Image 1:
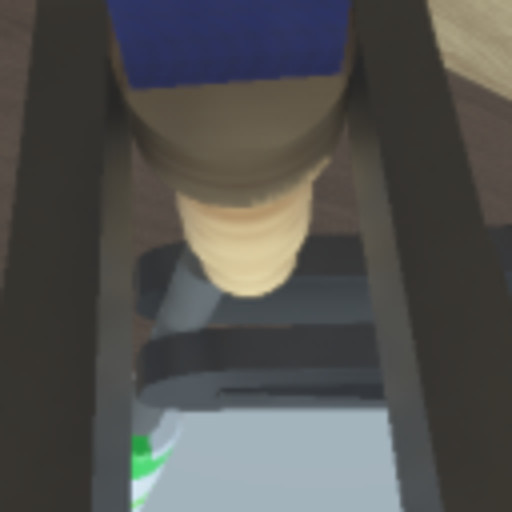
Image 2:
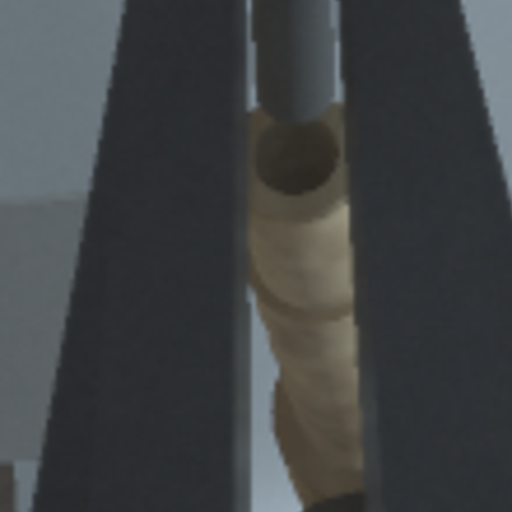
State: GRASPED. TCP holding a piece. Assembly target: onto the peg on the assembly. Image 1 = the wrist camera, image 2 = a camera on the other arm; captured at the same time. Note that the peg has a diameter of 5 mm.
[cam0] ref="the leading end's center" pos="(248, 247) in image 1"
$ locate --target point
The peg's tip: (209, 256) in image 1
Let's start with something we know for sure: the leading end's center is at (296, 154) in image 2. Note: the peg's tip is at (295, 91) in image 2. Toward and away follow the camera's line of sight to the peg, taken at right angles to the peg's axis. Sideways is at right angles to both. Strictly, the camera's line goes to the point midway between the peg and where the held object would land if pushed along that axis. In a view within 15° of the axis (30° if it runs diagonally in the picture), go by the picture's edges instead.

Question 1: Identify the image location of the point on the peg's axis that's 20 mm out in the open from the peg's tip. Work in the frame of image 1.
(244, 176)
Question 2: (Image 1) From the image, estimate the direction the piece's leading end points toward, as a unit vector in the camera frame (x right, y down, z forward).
[-0.03, 0.40, 0.92]
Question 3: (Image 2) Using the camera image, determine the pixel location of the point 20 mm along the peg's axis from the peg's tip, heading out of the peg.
(300, 274)
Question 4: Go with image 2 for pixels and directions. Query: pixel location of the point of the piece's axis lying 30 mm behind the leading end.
(343, 336)
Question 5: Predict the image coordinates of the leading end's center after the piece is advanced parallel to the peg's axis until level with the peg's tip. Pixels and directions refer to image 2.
(295, 133)
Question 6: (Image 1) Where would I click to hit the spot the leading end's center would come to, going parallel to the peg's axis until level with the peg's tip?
(244, 254)
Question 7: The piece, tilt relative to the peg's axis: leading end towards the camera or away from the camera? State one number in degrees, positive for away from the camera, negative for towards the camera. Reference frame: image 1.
+10
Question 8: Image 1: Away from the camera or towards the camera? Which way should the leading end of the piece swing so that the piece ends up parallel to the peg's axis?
Towards
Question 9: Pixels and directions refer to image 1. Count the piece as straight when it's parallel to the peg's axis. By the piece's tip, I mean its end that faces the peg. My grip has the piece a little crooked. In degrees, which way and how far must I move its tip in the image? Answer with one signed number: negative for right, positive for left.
7°
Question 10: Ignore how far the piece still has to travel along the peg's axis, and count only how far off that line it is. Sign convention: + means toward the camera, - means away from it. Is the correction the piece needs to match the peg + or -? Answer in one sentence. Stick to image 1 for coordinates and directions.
The correction is +.
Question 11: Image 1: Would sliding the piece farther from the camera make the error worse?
Yes
